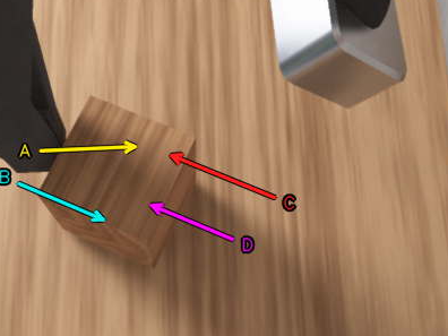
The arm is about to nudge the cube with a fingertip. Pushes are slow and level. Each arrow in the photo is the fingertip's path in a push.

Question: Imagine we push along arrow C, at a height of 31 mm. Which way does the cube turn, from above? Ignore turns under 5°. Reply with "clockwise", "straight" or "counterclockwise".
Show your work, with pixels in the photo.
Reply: The push goes from [274, 197] to [171, 155].
In the photo, it goes mostly left.
The center of mass is at [124, 187]. Projected to the push's height, it's at [122, 181].
The push's line passes above the center of mass.
Pushing left, above the center of mass, turns it counterclockwise.
Answer: counterclockwise
